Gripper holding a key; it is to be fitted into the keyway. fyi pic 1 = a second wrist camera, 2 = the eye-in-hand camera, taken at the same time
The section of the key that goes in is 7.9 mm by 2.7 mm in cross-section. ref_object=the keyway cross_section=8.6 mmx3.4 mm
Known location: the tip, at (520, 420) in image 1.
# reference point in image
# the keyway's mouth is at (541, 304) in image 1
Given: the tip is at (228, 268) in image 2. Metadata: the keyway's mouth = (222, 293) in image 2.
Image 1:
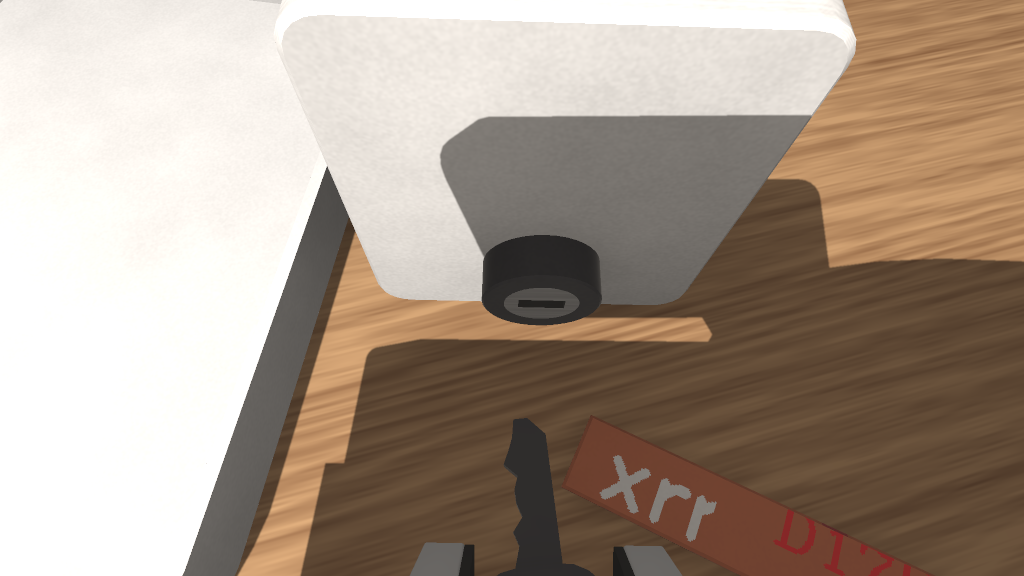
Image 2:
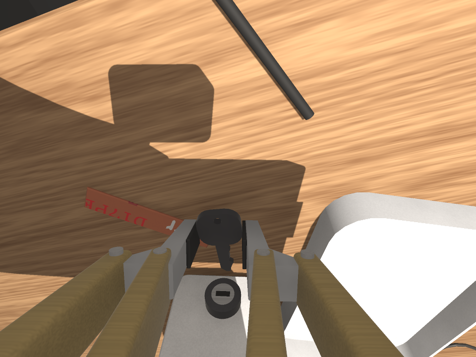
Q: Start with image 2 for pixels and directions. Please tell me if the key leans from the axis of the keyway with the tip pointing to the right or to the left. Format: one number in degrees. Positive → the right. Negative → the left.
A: 6.9
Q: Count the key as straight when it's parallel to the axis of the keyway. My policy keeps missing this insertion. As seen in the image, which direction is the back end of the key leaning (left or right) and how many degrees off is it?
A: Left, 6.9 degrees
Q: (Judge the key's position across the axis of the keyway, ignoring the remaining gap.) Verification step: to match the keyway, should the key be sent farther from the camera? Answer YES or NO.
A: NO
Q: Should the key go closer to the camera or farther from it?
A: Closer
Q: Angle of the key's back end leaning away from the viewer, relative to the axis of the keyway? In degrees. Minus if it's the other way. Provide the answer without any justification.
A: -0.8
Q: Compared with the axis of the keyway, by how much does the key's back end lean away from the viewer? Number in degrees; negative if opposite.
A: -0.8
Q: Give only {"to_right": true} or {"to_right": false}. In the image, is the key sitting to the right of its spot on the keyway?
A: {"to_right": true}
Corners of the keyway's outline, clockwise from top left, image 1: (518, 299), (565, 300), (563, 308), (517, 307)
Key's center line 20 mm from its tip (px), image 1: (534, 548)
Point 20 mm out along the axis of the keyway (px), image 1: (542, 412)
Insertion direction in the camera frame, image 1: [0.01, -0.90, 0.43]
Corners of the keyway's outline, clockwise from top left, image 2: (216, 290), (230, 291), (229, 296), (215, 295)
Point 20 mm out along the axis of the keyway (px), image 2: (221, 273)
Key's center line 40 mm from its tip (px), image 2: (217, 217)
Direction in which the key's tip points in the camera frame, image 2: [0.11, 0.80, 0.59]
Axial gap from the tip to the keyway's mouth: 21 mm
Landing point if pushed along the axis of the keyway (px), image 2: (229, 290)
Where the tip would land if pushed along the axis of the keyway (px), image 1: (520, 308)
